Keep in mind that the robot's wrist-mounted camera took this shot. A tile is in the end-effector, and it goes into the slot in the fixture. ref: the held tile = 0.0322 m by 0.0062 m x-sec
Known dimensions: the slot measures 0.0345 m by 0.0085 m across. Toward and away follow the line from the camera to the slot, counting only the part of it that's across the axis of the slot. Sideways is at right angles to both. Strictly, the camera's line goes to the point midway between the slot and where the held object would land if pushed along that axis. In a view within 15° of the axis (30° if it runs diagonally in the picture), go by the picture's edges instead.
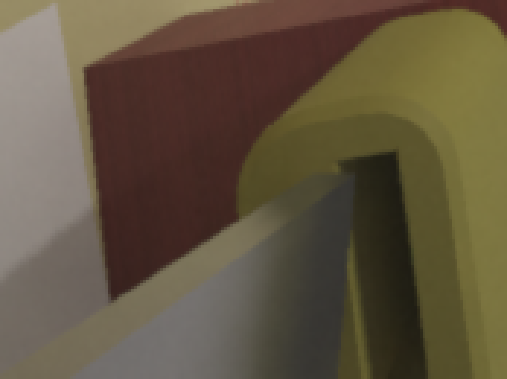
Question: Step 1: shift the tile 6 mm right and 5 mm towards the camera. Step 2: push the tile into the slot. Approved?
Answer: Not yet. Tilt the tile's tail end 7.6° right and 5.0° away from the camera, pivoting on its tip. Twist it 10.2° counterclockwise, as seen from its tail end. Then make that move, and push it straight in.
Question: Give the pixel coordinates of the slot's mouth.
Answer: [383, 280]
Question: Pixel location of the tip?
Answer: [322, 299]
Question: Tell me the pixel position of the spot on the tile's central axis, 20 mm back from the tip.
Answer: [252, 367]
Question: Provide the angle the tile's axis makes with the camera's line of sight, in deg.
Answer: 27.9°
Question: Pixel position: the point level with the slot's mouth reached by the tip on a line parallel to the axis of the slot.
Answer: [329, 289]
